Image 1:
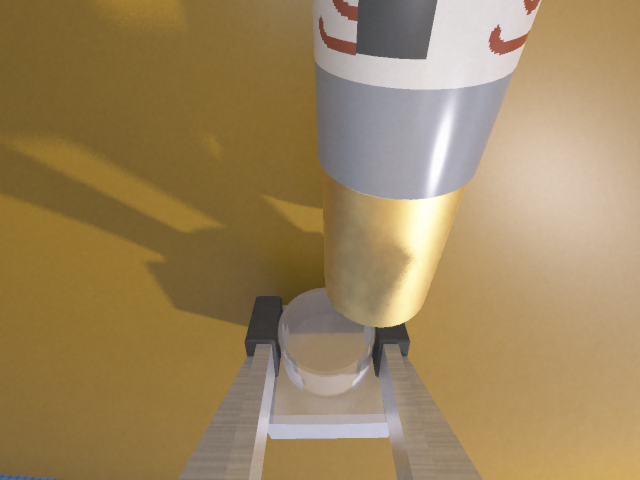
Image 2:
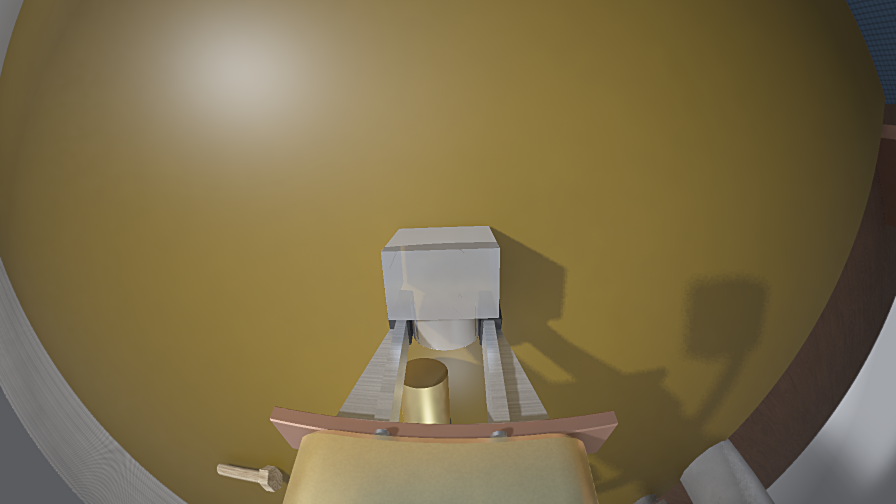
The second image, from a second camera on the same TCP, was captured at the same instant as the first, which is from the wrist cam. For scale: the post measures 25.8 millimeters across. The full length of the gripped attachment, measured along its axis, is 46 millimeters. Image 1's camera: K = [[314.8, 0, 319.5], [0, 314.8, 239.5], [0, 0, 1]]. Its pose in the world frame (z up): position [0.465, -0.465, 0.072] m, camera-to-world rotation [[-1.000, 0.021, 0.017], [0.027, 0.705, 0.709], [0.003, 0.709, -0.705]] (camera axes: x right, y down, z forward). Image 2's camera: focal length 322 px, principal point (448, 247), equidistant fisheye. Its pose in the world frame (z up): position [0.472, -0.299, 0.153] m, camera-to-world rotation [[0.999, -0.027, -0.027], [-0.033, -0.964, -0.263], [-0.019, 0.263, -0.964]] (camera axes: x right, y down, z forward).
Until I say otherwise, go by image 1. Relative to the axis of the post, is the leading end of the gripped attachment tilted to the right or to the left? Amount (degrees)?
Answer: 0°

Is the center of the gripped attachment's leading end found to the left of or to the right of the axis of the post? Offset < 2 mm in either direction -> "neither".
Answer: left
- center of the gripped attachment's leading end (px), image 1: (326, 326)
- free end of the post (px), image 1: (374, 282)
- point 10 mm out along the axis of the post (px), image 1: (371, 304)
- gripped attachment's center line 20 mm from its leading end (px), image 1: (327, 355)
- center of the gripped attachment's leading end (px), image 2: (446, 332)
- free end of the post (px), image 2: (422, 372)
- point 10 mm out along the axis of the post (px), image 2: (420, 356)
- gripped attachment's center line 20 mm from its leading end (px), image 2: (444, 293)
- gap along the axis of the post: 23 mm
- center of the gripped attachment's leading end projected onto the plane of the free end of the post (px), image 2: (448, 371)
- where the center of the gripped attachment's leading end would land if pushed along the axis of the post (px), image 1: (325, 281)
